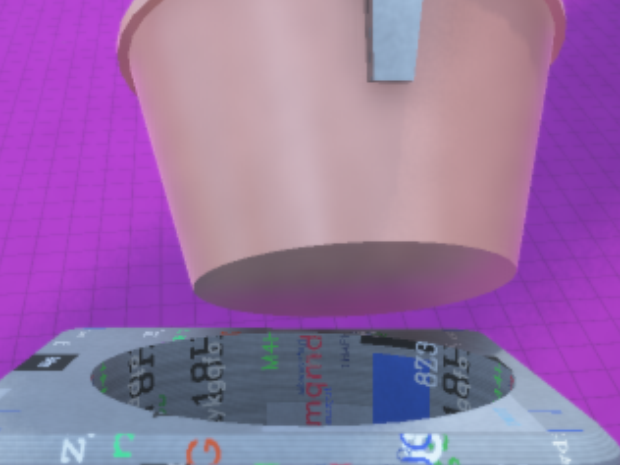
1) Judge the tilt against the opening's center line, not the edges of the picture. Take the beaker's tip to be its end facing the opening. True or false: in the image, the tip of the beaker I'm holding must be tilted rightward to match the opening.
False
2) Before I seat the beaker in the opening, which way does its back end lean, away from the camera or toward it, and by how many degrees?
Away from the camera, by 20 degrees.
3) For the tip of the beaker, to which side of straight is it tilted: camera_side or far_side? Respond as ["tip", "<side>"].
["tip", "camera_side"]
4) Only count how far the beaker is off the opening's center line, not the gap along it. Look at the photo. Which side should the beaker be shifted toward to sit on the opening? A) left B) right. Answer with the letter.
A
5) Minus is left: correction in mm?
-6.1 mm
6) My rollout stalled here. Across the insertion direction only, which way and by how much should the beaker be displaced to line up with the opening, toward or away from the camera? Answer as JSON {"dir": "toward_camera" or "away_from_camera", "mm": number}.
{"dir": "toward_camera", "mm": 17.4}
